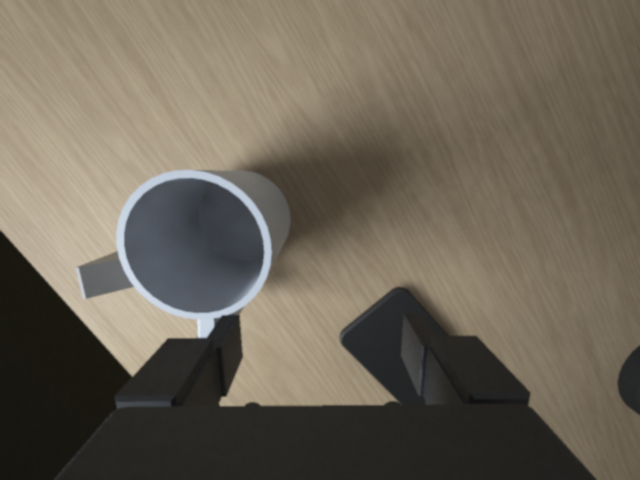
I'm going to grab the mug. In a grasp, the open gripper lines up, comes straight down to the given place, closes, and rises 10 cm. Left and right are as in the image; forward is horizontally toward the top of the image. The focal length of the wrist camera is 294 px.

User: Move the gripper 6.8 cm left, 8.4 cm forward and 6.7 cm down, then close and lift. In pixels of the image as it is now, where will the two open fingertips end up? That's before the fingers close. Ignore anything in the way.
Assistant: (150, 151) and (268, 149)

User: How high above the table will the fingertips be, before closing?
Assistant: 4.8 cm

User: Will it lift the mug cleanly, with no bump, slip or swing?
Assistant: No

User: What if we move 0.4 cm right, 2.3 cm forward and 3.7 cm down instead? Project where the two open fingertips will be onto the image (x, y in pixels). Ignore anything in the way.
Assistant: (264, 262) and (394, 261)

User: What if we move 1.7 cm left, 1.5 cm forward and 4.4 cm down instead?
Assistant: (231, 272) and (354, 271)
